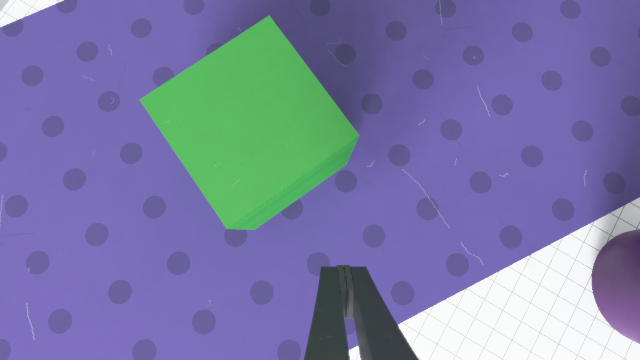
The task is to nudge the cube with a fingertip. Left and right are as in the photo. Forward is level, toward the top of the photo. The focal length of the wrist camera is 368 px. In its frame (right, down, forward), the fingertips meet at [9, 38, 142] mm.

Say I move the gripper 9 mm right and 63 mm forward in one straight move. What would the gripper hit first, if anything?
The cube

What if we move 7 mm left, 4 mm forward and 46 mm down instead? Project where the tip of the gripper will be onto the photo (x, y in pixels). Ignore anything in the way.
[322, 257]

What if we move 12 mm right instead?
[373, 277]

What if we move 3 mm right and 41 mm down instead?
[343, 267]
